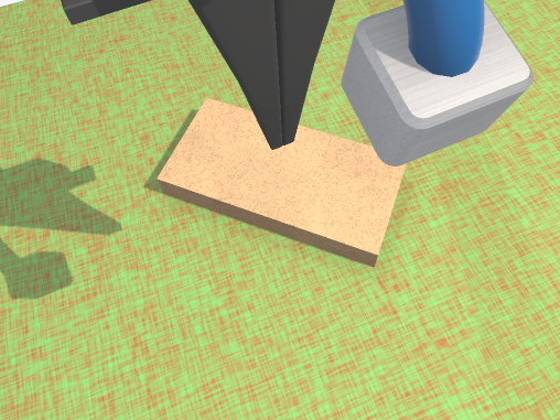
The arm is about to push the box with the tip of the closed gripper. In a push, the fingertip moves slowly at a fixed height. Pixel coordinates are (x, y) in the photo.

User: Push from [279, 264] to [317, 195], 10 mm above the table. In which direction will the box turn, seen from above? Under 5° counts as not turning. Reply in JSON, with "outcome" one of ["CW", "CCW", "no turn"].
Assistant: {"outcome": "CCW"}
